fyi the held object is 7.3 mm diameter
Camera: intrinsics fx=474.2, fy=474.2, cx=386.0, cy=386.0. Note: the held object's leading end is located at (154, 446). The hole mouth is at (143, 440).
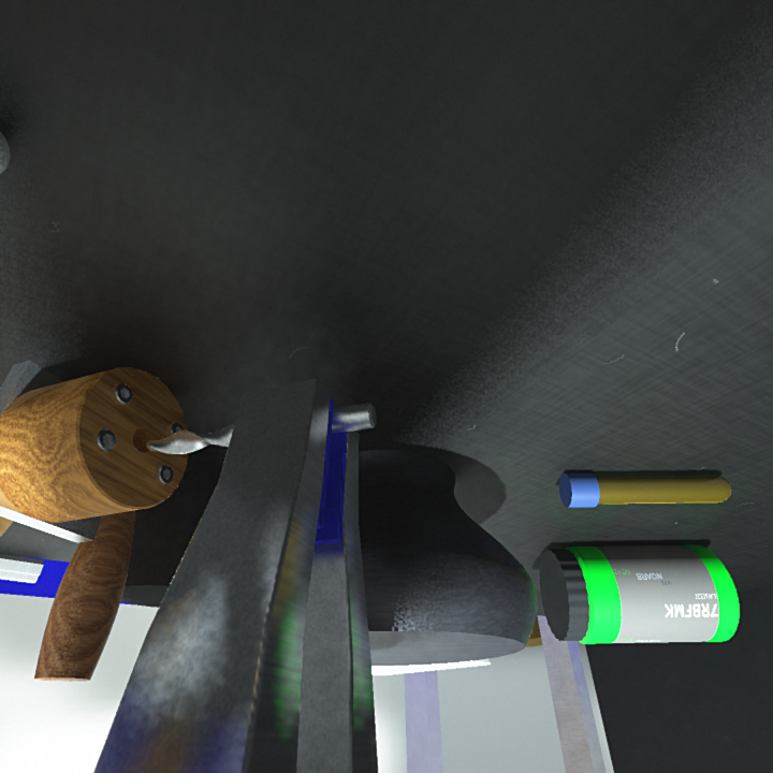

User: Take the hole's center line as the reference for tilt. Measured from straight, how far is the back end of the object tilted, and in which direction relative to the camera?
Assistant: 5°, away from the camera
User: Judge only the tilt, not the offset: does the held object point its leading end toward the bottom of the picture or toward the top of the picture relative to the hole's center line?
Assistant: up
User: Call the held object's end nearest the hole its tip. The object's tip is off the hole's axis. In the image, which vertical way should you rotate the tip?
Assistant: Down
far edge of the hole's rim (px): (152, 438)
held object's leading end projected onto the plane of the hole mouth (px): (146, 447)
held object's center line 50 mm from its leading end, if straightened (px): (298, 416)
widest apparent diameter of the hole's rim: 25 px
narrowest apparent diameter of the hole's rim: 19 px
